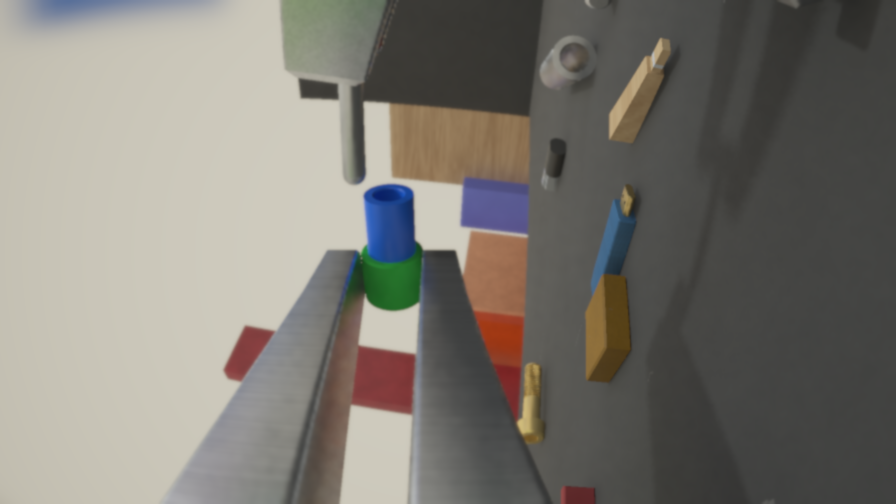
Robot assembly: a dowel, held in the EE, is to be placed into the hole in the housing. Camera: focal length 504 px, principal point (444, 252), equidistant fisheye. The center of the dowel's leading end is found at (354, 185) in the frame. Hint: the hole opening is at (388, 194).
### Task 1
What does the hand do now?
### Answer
Tilt the dowel's back end 12° closer to the camera, pivoting on its tip. Move the dowel 6.3 mm right and 1.3 mm farther from the camera. Then slide it straight in.
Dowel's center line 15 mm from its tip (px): (351, 105)
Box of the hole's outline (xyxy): [373, 187, 403, 200]
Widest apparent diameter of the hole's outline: 30 px
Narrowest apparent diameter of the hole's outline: 13 px
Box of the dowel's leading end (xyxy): [349, 183, 360, 186]
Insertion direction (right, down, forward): [0.00, 0.85, 0.53]
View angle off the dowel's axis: 77°
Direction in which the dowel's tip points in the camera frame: [0.00, 0.94, 0.35]
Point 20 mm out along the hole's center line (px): (383, 93)
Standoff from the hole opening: 3.0 mm
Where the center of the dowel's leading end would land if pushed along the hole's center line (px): (356, 199)
